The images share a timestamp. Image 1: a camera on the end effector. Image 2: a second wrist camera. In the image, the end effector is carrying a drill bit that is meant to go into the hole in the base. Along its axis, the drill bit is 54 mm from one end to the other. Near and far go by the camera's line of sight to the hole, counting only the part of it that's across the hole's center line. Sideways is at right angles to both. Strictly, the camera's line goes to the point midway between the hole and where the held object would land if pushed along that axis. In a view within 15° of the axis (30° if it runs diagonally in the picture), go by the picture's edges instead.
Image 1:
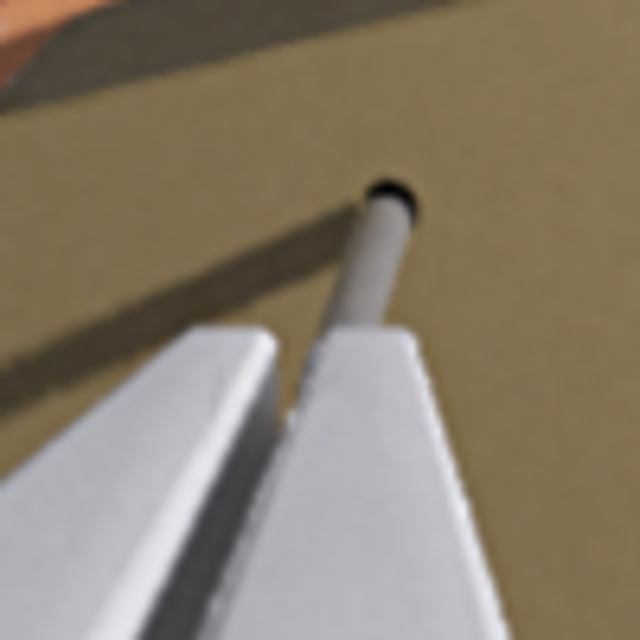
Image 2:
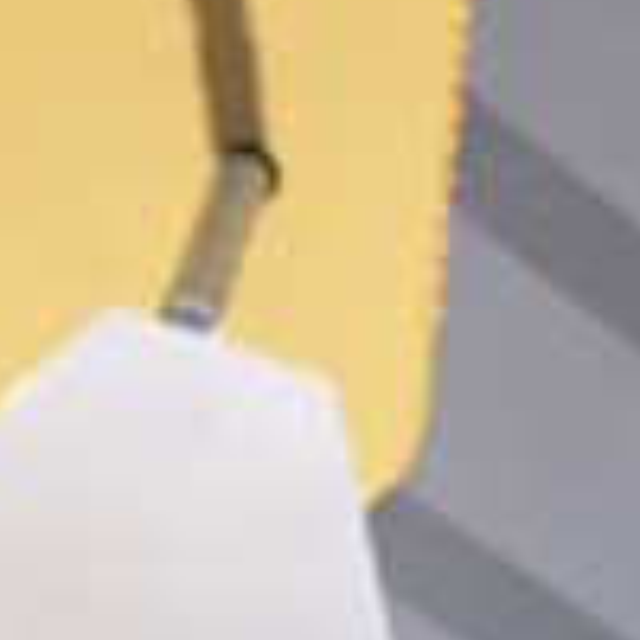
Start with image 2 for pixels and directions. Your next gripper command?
Tilt the drill bit's tail end 5° right and 2° farther from the camera, pivoting on its leading end. Then push it straight in.
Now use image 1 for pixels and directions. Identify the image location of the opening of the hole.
(386, 209)
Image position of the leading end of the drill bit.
(383, 221)
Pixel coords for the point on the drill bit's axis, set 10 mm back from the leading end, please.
(365, 277)
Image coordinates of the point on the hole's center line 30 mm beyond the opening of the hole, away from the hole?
(334, 349)
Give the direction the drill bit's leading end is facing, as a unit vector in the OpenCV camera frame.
[0.00, -0.28, 0.96]
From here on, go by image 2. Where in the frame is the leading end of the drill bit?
(240, 179)
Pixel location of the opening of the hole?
(248, 174)
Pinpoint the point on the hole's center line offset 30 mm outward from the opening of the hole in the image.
(224, 386)
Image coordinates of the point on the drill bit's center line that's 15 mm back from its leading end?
(208, 268)
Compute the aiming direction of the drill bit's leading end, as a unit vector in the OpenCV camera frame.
[0.00, -0.28, 0.96]
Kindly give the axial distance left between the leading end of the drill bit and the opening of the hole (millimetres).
1.3
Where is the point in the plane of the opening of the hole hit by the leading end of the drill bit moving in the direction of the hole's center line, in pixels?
(241, 170)
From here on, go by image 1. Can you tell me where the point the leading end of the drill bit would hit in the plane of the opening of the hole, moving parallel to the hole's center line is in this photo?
(385, 215)
